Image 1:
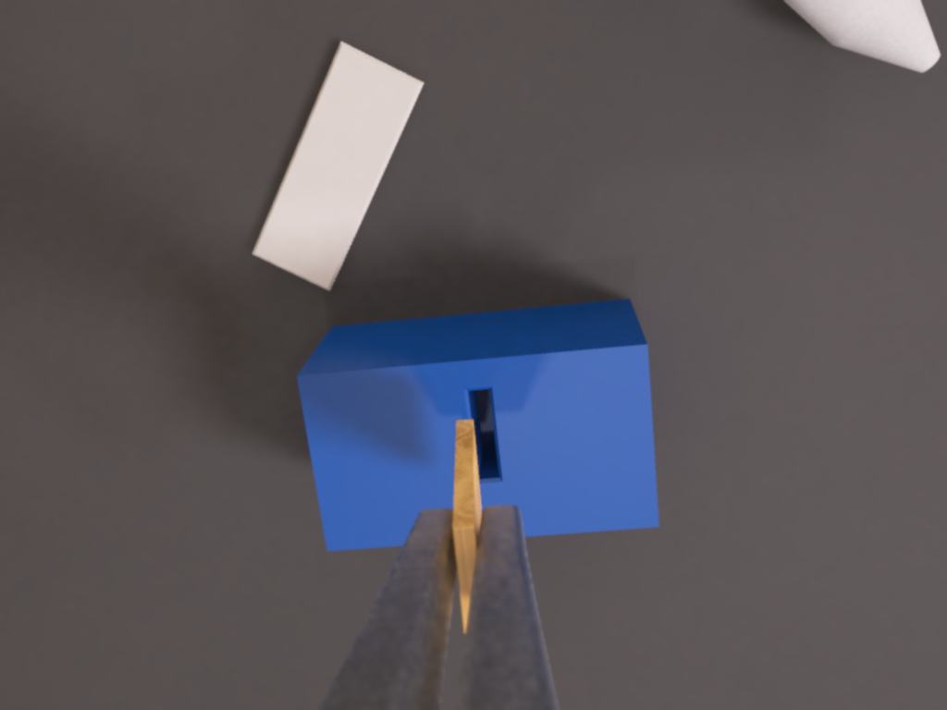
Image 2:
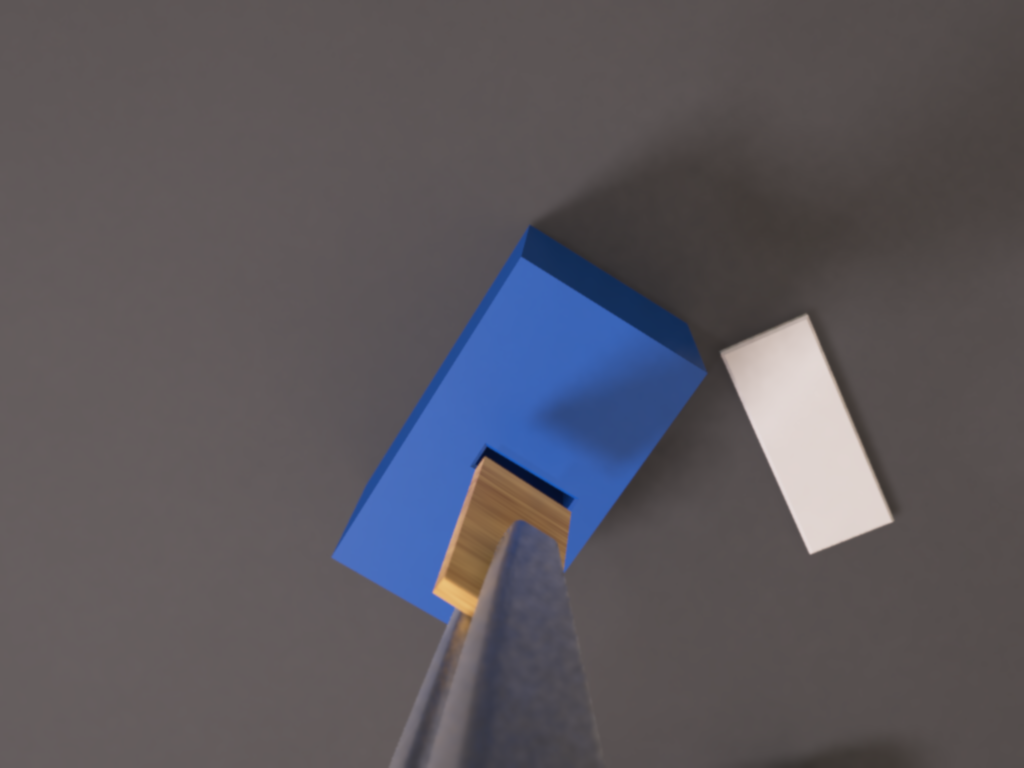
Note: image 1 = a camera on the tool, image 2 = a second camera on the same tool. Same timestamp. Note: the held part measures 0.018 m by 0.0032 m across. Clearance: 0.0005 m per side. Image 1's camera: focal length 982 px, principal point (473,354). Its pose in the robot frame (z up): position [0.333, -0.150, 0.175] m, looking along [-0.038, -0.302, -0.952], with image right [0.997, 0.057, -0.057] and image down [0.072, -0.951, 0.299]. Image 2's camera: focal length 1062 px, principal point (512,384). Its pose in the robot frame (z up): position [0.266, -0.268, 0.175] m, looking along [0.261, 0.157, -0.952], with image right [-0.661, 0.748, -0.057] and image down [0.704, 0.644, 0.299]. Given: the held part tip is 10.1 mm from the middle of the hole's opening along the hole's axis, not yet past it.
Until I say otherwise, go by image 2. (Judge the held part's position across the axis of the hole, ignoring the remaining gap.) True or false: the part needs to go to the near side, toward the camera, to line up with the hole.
False
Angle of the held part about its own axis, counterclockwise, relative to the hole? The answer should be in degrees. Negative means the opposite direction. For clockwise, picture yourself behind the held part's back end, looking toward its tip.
-1
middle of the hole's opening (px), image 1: (483,436)
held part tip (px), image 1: (468,463)
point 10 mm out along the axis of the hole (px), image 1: (481,456)
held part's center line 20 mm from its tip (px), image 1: (468,513)
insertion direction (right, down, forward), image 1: [0.06, -0.30, 0.95]
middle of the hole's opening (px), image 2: (524,482)
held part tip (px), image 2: (523,490)
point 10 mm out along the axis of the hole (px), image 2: (522,504)
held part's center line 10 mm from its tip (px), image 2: (517,516)
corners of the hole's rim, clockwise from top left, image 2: (486,447), (574,500), (562,517), (474,465)
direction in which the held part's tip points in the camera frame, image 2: [0.11, -0.33, 0.94]
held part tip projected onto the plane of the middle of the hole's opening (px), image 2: (526,468)
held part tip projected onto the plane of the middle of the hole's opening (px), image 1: (472,442)
